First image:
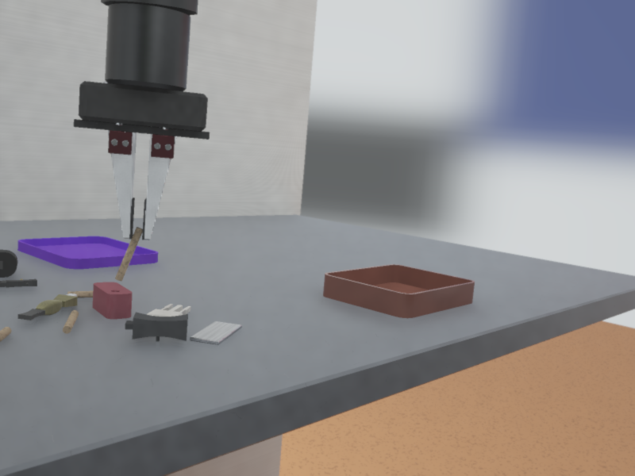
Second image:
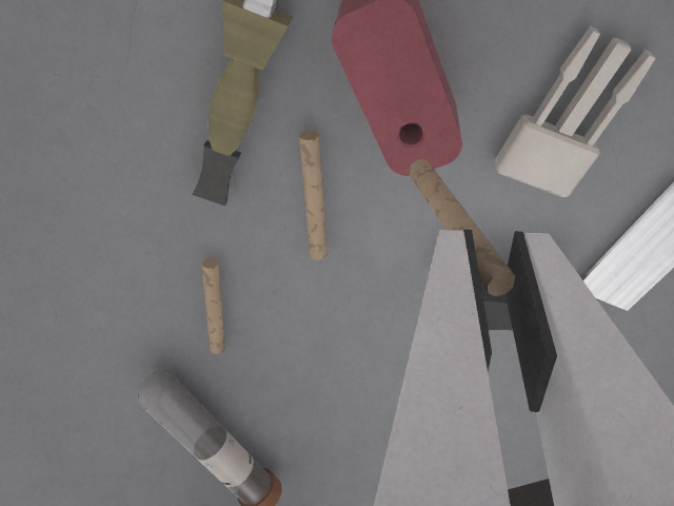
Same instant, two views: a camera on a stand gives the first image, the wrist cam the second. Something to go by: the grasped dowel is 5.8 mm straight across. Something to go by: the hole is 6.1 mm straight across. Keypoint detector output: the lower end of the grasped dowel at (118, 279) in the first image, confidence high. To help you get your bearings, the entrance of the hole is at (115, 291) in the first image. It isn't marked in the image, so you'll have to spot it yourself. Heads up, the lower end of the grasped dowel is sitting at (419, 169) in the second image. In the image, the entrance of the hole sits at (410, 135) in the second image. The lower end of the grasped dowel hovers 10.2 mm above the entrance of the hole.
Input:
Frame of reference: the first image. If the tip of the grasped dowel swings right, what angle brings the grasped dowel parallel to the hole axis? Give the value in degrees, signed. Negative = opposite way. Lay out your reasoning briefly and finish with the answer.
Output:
Tip at (118, 279)
30 mm back along its center line: (132, 245)
If it were straight, that would be at (120, 242)
The difference has a component of 12.9 px right
At about 1.32 px/mm, that's 12.9 / 1.32 = 9.8 mm
Its tail end leans asin(9.8 / 30) = 19° that way, so its tip points left
=> 19
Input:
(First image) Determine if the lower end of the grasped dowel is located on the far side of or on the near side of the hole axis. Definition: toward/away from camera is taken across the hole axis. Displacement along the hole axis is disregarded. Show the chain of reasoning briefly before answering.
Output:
The first image: tip at (118, 279), hole at (115, 291)
The second image: tip at (419, 169), hole at (410, 135)
Let g be the gap along the axis, d the offset away from the first image's camera, and s the offset to the right in the first image
s ≈ 2.0 mm
In the first image it looks 9.0 mm out along the axis: 0.97 g + 0.23 d = 9.0
In the second image it looks 8.4 mm out along the axis: 0.46 g - 0.89 d - 0.01 s = 8.4
Solving: g = 10.3 mm, d = -4.2 mm
=> Near side
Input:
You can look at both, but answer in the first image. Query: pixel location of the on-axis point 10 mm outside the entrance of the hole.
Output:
(115, 278)
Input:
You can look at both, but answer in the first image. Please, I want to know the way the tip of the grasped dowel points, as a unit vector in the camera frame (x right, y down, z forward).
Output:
[-0.40, 0.92, 0.04]
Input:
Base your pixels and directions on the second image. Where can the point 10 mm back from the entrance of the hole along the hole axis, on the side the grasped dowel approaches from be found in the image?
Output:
(411, 154)
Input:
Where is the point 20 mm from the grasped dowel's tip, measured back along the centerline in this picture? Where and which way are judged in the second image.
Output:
(451, 213)
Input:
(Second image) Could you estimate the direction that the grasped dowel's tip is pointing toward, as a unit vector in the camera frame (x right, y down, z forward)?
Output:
[-0.25, -0.59, 0.77]
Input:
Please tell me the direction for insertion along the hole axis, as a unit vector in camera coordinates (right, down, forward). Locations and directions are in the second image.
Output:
[0.08, -0.62, 0.78]
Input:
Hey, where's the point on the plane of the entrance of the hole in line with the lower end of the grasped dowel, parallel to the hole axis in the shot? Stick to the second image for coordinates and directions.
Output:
(418, 149)
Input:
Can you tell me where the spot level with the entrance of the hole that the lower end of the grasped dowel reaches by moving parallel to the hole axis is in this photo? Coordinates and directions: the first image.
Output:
(117, 292)
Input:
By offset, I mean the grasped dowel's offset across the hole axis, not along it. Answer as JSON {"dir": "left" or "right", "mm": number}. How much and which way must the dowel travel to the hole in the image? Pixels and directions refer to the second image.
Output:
{"dir": "left", "mm": 1.9}
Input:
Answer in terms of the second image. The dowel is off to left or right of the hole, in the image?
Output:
Right
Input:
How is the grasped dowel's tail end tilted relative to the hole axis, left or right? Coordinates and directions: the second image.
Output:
Right
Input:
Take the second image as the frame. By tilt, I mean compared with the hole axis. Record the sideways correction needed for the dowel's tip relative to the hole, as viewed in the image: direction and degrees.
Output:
Right, 19°
